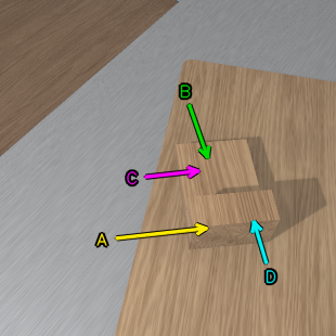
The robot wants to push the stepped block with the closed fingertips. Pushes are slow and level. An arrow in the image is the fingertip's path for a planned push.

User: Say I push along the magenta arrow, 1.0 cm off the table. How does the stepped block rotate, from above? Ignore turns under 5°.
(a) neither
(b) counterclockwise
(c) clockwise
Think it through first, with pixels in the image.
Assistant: The push goes from (146, 176) to (197, 171).
In the image, it goes mostly right.
The center of mass is at (223, 198).
The push's line passes above the center of mass.
Pushing right, above the center of mass, turns it clockwise.
Answer: c
